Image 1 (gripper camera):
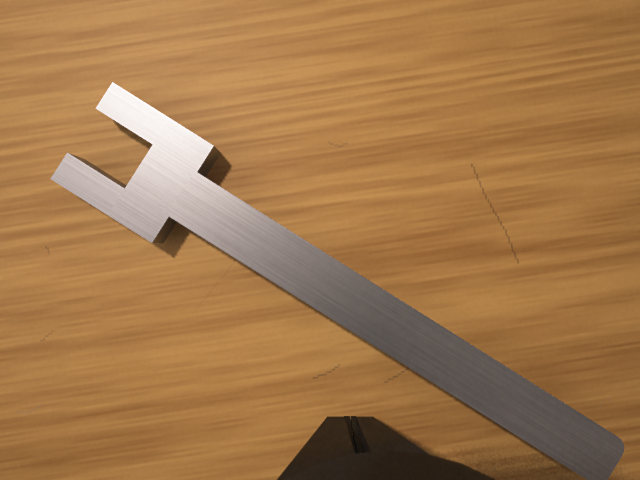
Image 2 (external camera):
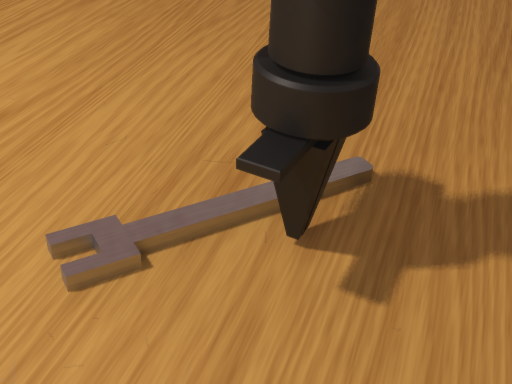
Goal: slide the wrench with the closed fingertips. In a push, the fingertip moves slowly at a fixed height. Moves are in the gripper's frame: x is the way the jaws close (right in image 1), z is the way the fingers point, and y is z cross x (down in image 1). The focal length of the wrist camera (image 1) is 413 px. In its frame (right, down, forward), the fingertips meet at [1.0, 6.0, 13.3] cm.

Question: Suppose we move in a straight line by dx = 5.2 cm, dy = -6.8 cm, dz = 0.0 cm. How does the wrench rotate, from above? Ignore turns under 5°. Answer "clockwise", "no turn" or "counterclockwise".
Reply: counterclockwise
